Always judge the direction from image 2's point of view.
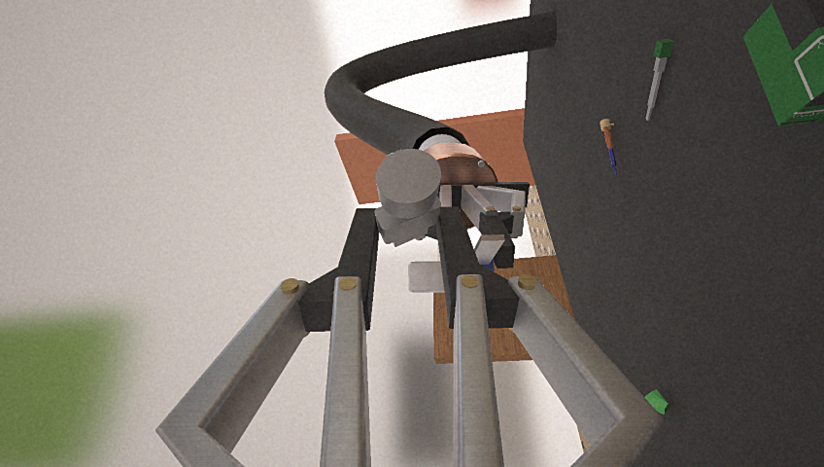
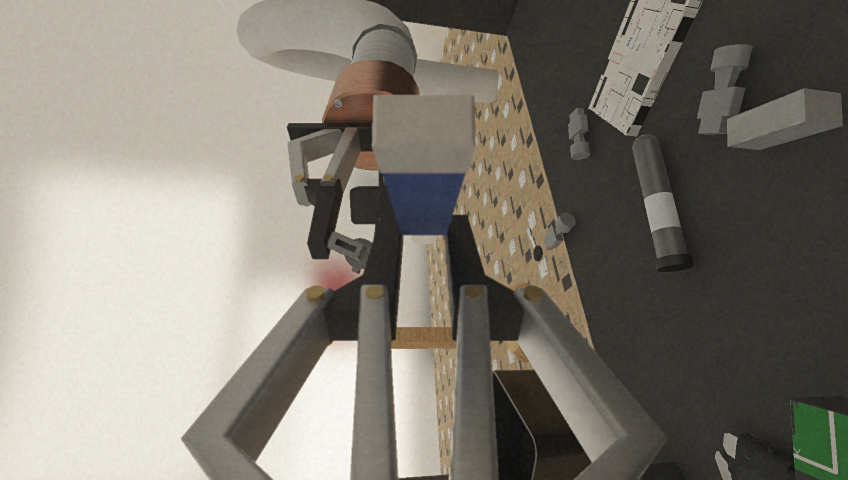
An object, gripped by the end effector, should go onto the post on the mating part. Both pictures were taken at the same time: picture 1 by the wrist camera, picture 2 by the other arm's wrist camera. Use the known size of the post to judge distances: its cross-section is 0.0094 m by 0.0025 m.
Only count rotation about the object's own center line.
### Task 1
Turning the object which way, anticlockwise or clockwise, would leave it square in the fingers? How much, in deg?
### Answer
anticlockwise, 24 deg

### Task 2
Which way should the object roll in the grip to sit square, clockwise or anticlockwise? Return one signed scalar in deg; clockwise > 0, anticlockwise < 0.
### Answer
-24
